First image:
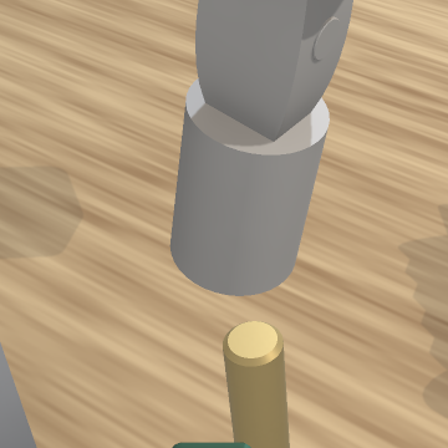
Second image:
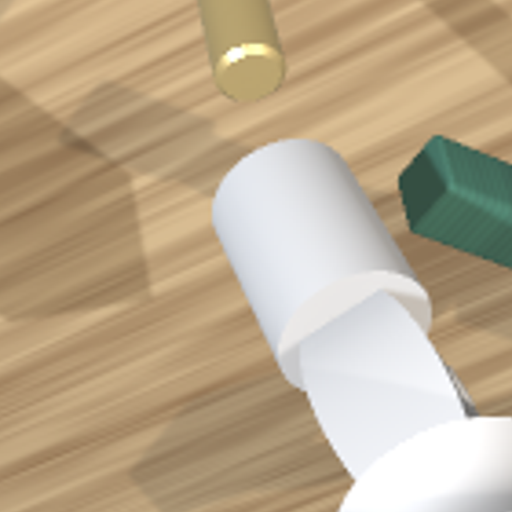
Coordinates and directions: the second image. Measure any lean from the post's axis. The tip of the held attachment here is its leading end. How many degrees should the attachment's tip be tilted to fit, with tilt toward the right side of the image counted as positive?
10°
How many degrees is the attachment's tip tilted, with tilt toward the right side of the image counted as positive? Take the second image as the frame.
-10°
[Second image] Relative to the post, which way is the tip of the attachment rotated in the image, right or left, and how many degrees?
Left, 10 degrees
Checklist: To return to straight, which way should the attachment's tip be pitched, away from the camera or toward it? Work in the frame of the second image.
The tip should be pitched 7° toward the camera.
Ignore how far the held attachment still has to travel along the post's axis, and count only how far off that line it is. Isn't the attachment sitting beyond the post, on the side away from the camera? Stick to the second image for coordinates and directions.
Yes
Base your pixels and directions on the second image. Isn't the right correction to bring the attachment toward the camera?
Yes
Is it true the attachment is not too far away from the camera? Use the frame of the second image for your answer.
No
